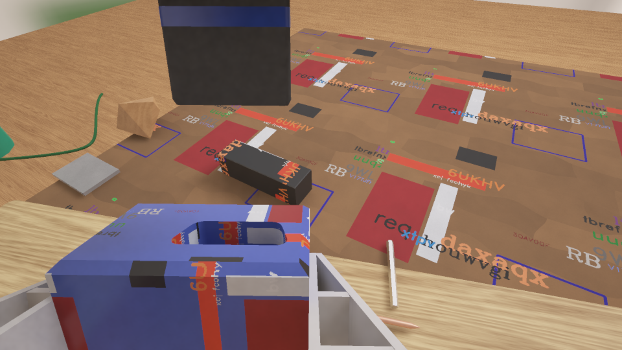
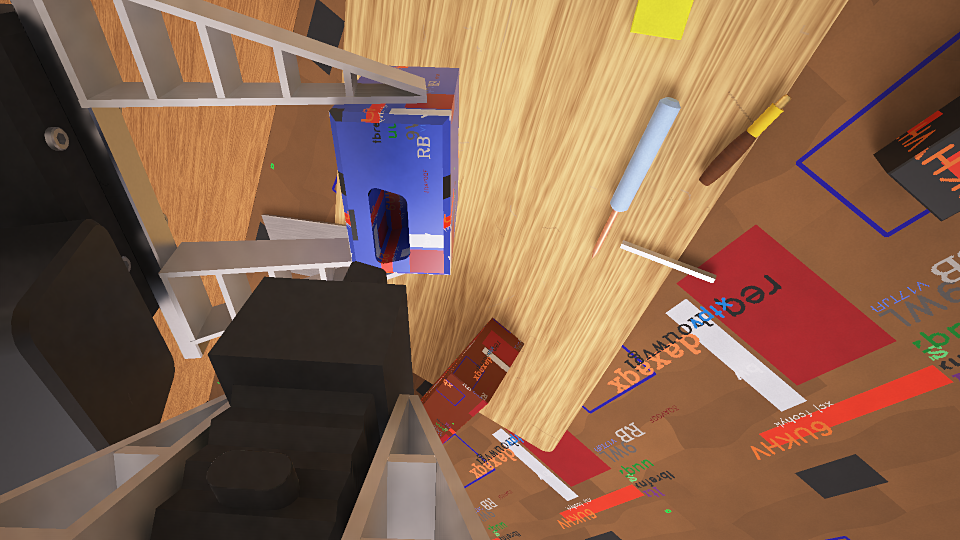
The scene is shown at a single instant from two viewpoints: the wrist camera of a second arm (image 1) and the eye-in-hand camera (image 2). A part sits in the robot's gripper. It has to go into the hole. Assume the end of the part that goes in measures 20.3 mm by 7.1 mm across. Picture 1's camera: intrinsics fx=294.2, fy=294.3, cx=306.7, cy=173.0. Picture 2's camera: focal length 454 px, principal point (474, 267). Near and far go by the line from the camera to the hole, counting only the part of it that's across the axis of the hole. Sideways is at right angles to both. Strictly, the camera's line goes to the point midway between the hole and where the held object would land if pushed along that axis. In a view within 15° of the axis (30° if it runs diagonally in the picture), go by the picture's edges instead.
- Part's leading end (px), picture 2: (373, 298)
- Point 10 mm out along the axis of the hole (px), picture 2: (383, 249)
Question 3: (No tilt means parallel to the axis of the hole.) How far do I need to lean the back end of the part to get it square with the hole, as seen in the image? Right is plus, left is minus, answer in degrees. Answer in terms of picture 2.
2°
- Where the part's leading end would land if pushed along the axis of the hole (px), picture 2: (392, 235)
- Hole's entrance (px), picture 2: (390, 228)
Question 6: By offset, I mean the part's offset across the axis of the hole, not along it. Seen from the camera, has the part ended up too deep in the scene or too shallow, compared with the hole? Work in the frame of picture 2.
Too deep
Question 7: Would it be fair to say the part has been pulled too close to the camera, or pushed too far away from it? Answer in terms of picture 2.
pushed
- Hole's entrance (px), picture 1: (233, 232)
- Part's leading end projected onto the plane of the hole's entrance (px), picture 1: (244, 231)
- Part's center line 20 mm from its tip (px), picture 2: (347, 367)
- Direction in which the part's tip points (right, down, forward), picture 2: [0.06, -0.58, 0.81]
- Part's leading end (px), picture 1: (236, 102)
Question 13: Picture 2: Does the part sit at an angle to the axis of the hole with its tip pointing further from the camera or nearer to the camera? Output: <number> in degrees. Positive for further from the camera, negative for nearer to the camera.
-1
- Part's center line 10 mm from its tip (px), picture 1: (231, 42)
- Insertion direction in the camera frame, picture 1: [-0.01, 0.95, 0.31]
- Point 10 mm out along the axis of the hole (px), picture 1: (229, 186)
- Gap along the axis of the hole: 26.0 mm
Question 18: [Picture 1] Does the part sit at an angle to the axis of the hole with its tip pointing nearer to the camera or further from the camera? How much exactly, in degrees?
2° further
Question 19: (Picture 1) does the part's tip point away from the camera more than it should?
yes
